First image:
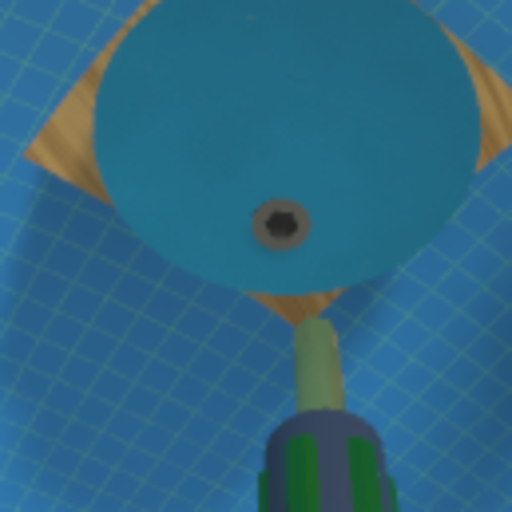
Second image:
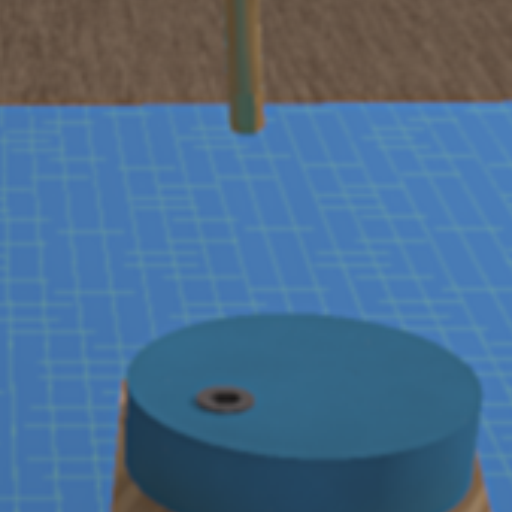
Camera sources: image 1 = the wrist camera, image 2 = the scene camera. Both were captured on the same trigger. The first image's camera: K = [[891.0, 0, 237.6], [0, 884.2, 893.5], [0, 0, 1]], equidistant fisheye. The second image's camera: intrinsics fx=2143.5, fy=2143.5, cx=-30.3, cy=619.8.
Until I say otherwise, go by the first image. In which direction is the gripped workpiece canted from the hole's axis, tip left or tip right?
Right

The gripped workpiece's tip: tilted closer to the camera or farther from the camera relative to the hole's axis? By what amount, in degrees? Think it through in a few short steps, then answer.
If it were straight, the gripped workpiece would be seen about 25° from end-on
It's seen about 31° from end-on
Its rear end leans 31 - 25 = 6° farther from the camera, so its tip points closer to the camera
=> 6° closer

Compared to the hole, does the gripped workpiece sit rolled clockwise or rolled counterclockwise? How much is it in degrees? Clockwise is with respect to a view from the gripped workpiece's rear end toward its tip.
Can't tell exactly from this view: somewhere between 9° clockwise and 23° counterclockwise. A closer look or another angle would help.
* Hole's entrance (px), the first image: (281, 225)
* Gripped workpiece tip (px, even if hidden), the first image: (314, 331)
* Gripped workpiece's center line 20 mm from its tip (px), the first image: (319, 389)
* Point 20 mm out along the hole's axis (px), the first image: (286, 249)
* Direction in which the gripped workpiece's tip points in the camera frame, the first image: [0.02, -0.92, 0.39]
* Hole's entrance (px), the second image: (225, 397)
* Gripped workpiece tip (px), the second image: (247, 130)
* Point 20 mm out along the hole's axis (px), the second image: (229, 324)
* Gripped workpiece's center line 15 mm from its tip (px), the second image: (244, 68)
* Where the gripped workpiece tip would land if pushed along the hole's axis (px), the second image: (231, 399)
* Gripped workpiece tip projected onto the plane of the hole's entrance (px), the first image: (288, 223)

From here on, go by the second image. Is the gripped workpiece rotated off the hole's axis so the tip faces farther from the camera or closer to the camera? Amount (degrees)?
2° farther
